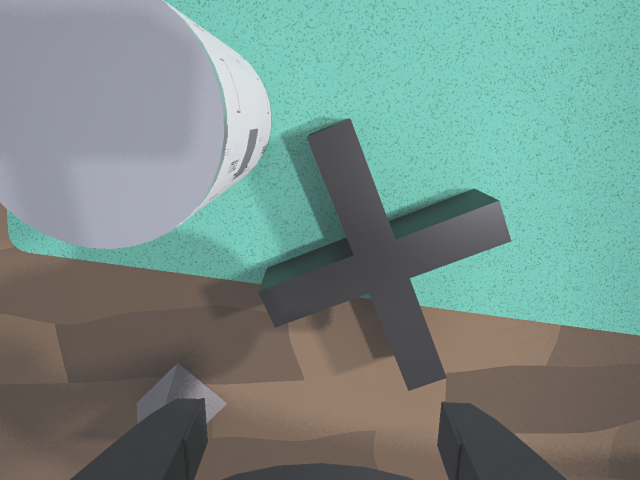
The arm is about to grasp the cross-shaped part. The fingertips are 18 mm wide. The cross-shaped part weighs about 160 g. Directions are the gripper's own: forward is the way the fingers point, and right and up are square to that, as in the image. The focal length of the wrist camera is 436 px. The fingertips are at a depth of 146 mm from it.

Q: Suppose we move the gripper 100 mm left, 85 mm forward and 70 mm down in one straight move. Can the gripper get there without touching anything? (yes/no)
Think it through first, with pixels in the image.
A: Path of the gripper's tip: (322, 421) to (147, 421)
Height above the table: 108 mm to 23 mm
Nothing is in the way.
Answer: yes
